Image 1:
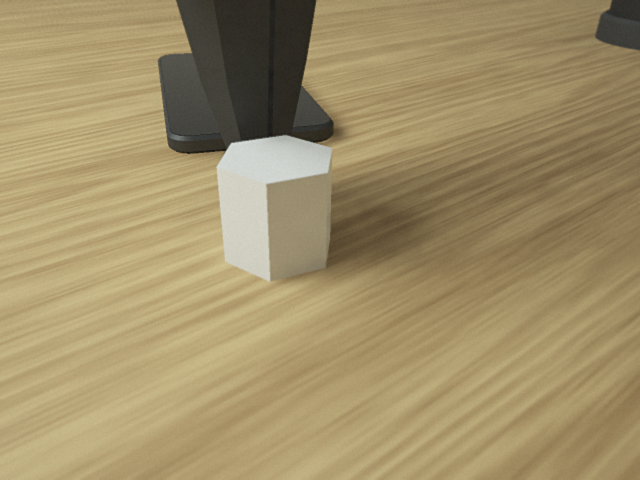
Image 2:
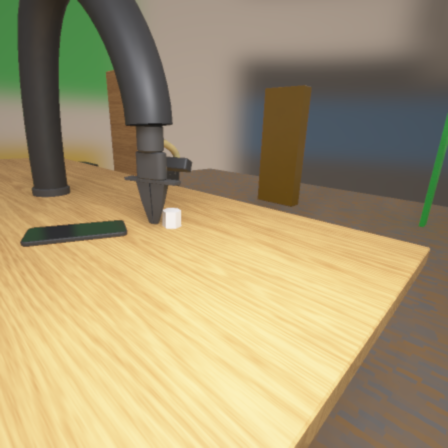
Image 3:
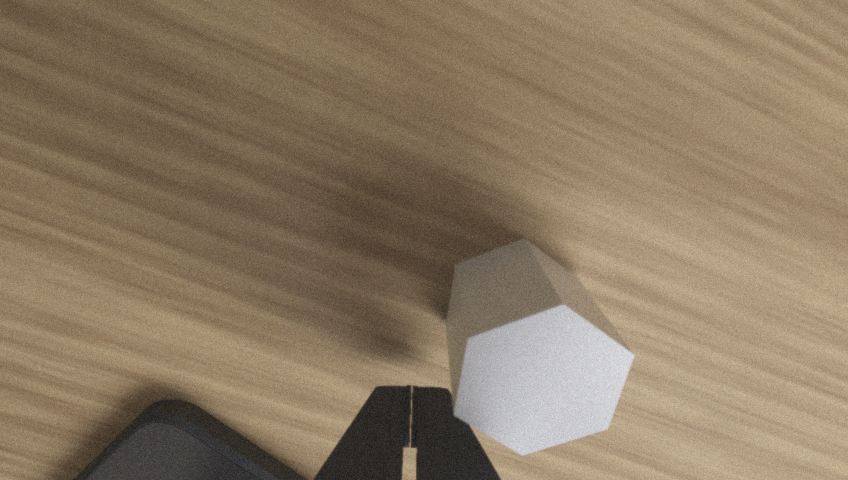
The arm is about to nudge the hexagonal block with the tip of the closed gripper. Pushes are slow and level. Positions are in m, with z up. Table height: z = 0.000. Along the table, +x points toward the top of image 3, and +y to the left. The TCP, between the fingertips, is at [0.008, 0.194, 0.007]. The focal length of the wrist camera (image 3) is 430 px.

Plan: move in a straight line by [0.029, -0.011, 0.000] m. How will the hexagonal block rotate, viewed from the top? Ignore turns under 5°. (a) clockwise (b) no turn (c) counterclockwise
a
